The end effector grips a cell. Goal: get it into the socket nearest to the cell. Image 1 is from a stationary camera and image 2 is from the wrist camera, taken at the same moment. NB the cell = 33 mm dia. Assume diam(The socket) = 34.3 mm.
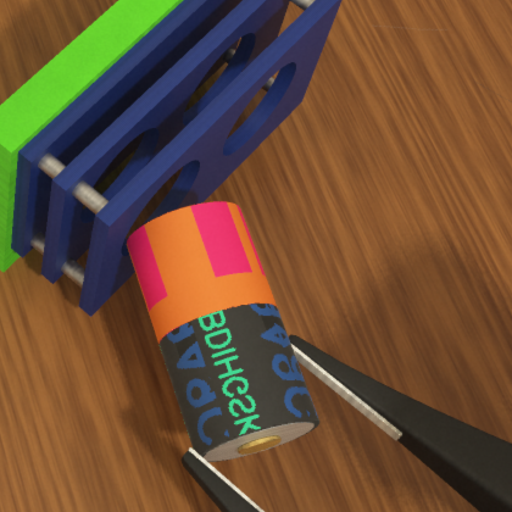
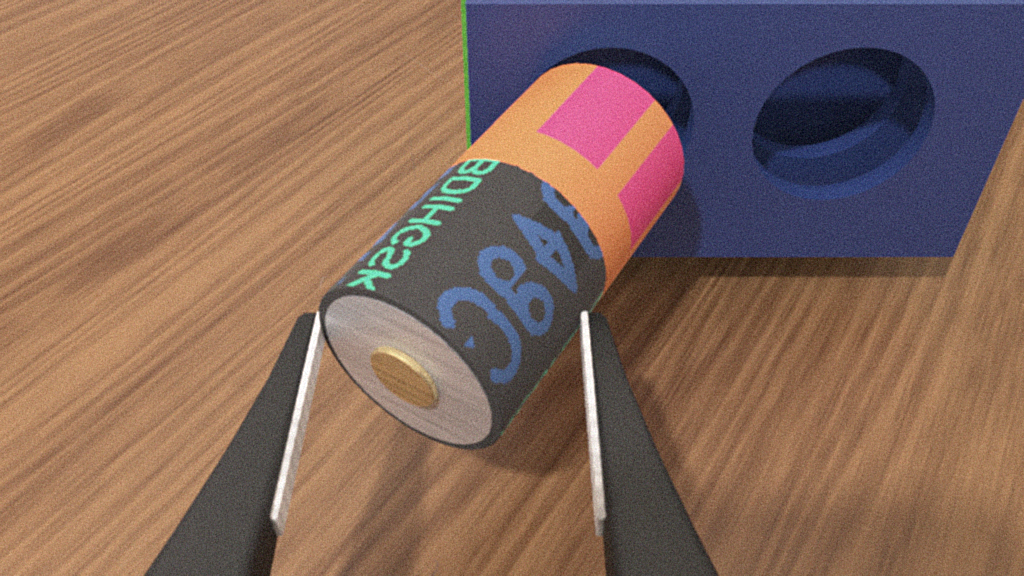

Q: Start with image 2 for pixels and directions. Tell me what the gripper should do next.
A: Swing the cell's rear end 32 deg right, pivoting on its tip. Move the cell 1 mm right and 3 mm away from the camera. Then guide it straight in.

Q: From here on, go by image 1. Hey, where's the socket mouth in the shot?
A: (161, 208)

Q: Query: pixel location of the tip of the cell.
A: (183, 226)

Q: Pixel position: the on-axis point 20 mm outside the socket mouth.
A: (217, 253)

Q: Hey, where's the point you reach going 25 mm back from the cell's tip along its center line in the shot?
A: (212, 311)

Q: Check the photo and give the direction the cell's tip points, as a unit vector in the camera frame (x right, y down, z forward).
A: [-0.24, -0.85, 0.46]

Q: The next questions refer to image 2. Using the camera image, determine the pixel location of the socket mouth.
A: (604, 128)

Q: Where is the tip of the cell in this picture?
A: (601, 143)

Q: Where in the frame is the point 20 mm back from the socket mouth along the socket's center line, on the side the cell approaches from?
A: (613, 190)

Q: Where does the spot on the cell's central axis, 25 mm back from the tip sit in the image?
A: (532, 225)

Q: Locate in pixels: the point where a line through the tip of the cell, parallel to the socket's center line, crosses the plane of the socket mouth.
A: (598, 117)

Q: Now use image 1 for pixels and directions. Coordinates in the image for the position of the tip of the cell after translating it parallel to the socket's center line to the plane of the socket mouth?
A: (158, 207)
